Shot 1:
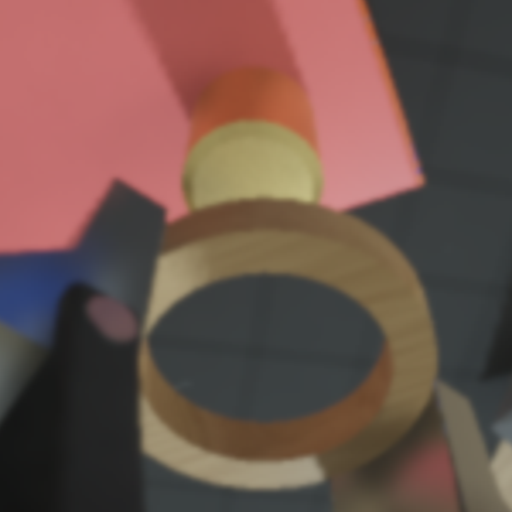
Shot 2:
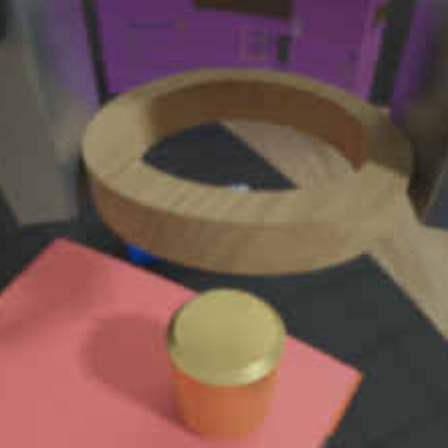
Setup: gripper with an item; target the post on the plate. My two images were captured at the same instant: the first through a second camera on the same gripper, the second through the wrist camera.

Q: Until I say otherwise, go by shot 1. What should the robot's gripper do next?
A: It's lined up and straight, so push it straight on.
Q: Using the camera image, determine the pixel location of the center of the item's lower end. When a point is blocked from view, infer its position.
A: [265, 338]
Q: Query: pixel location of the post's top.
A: [252, 191]
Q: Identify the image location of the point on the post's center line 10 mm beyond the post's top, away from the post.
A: [251, 223]
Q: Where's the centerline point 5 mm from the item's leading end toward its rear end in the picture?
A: [265, 363]
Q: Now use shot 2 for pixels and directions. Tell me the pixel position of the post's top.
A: [225, 328]
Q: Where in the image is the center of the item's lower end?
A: [246, 170]
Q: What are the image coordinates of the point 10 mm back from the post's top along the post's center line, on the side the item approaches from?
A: [226, 294]
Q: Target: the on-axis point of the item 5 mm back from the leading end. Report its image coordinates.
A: [248, 139]
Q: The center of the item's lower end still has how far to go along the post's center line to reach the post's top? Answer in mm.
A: 36.3 mm
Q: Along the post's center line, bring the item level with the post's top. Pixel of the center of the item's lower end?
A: [237, 327]
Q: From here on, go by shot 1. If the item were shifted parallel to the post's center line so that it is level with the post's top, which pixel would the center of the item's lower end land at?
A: [264, 197]
